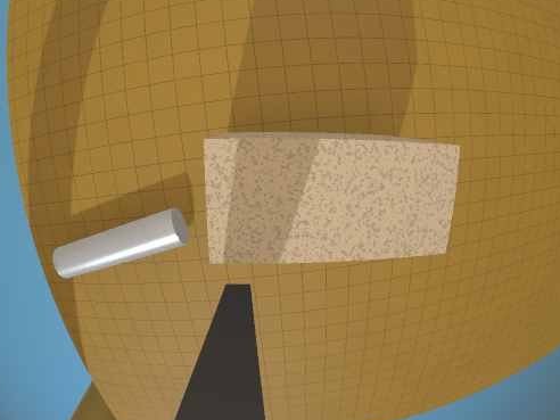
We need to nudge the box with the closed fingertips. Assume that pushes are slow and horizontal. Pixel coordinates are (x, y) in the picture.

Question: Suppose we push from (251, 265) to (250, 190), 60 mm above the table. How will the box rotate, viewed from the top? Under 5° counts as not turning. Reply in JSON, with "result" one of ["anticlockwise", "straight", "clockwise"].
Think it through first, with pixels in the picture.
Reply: In the picture, it goes mostly up.
The center of mass is at (321, 182). Projected to the push's height, it's at (327, 187).
The push's line passes left of the center of mass.
Pushing up, left of the center of mass, turns it clockwise.
Answer: {"result": "clockwise"}
